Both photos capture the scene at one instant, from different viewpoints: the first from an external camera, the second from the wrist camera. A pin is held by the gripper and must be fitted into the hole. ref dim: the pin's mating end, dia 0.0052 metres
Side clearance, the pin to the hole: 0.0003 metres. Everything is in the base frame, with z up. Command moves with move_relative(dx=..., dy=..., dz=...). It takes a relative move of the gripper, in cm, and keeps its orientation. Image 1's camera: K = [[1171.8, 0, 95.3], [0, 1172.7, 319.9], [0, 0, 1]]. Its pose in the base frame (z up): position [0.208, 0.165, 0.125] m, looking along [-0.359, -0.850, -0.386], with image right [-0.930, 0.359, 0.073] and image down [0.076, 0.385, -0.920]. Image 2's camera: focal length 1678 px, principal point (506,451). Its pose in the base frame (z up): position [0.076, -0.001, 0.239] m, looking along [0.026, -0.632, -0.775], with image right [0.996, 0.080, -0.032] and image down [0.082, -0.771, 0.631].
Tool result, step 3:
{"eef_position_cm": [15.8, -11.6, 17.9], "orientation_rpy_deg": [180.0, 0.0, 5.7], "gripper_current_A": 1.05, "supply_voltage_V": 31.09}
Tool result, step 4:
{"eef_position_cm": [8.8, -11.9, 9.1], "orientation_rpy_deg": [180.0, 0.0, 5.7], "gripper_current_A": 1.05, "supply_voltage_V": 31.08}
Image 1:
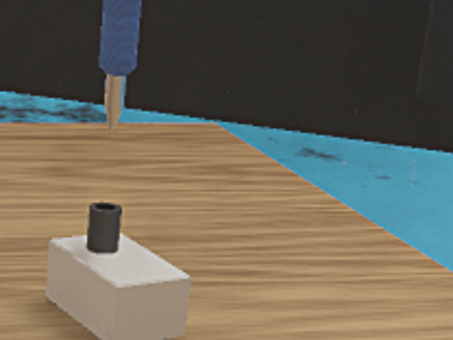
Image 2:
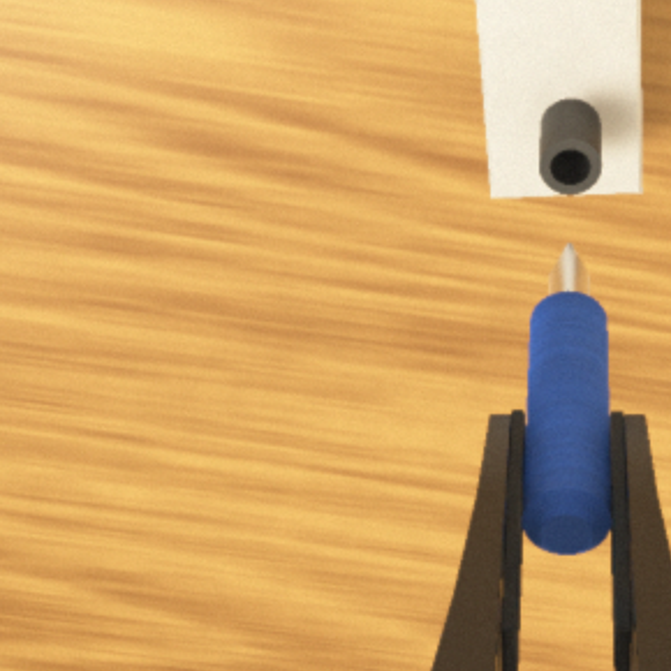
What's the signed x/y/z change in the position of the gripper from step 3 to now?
[-7.0, -0.3, -8.8]
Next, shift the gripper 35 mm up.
move_relative(dx=0.0, dy=0.0, dz=3.5)
